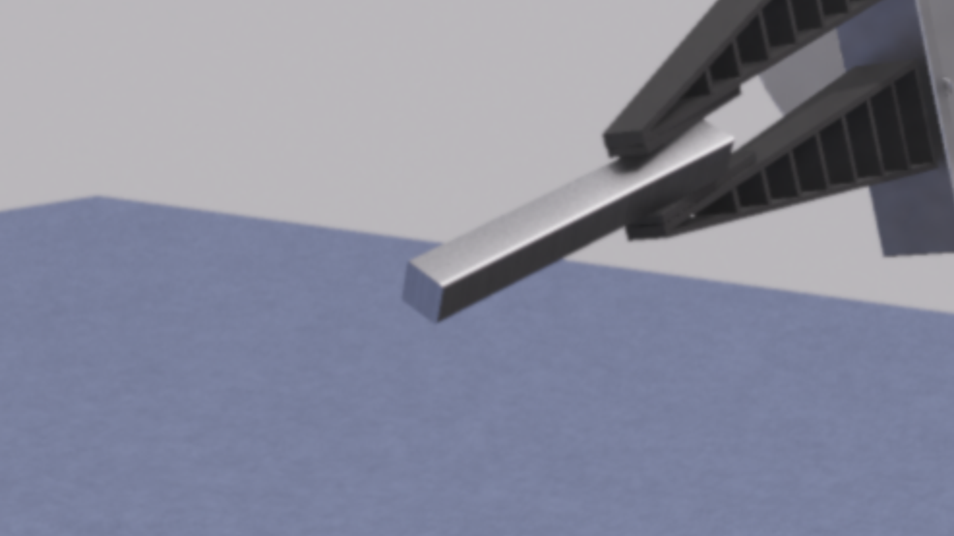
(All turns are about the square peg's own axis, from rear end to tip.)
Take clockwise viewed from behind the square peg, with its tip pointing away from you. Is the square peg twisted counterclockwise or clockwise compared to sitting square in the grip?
counterclockwise
